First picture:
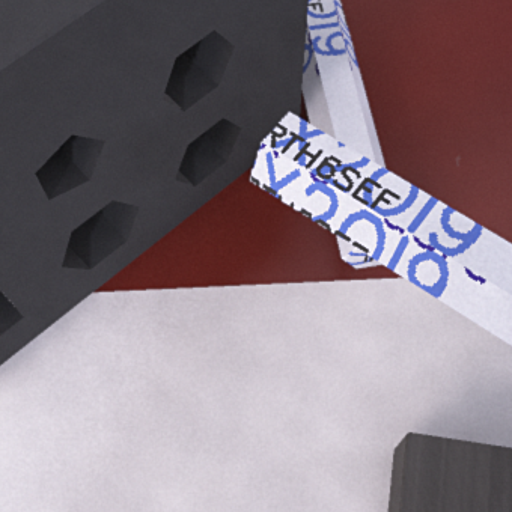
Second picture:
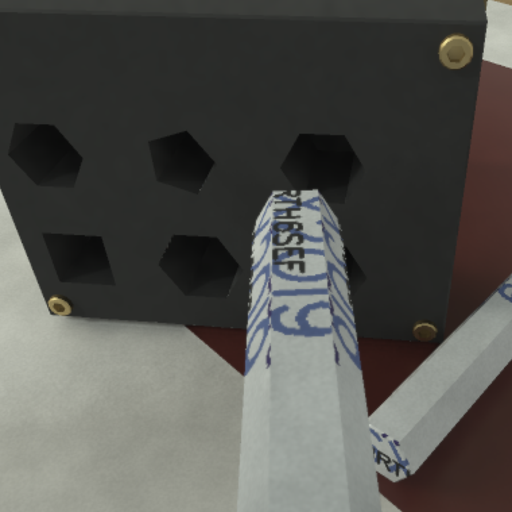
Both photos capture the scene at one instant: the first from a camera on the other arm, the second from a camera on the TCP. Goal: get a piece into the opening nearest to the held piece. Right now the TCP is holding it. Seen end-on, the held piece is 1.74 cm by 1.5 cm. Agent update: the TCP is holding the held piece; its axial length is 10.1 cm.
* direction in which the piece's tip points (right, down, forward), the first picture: [-0.80, -0.55, 0.24]
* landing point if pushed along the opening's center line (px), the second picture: (314, 162)
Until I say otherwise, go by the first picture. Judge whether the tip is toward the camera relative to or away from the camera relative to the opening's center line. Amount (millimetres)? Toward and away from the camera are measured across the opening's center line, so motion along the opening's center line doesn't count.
toward, 2.4 mm
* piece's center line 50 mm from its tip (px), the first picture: (494, 284)
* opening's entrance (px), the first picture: (198, 72)
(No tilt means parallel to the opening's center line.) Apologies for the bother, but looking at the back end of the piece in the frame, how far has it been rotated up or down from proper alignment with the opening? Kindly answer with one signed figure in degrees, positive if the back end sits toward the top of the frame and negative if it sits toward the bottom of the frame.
+10°
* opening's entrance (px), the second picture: (322, 169)
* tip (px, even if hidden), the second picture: (296, 223)
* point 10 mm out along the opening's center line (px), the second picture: (317, 192)
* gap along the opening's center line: 25.4 mm
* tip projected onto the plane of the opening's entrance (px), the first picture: (191, 72)
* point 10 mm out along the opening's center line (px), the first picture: (230, 101)
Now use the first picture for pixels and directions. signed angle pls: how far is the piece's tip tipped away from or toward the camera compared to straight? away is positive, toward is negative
-3°
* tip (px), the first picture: (274, 149)
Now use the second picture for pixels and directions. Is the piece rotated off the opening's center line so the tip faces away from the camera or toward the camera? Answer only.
away
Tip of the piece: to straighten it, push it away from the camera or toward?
Toward
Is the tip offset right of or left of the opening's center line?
left
